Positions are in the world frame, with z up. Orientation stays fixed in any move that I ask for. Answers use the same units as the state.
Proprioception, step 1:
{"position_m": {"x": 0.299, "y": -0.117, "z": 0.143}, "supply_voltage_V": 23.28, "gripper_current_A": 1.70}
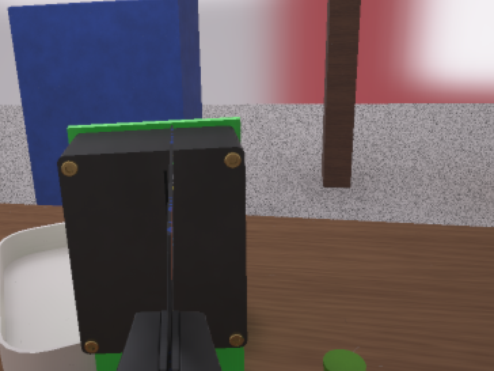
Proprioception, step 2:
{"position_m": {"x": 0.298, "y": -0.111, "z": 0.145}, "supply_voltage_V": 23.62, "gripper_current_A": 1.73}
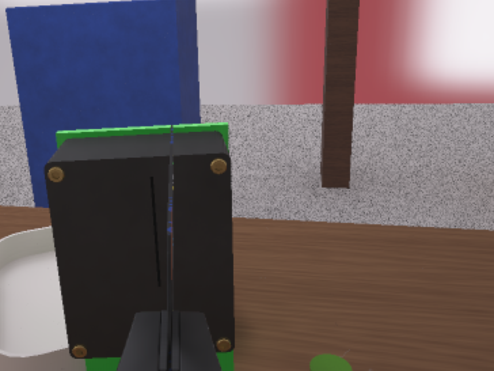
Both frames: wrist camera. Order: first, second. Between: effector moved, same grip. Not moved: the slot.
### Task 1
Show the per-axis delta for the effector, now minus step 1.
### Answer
{"x": -0.001, "y": 0.006, "z": 0.002}
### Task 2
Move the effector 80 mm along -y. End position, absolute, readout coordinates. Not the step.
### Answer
{"x": 0.298, "y": -0.191, "z": 0.145}
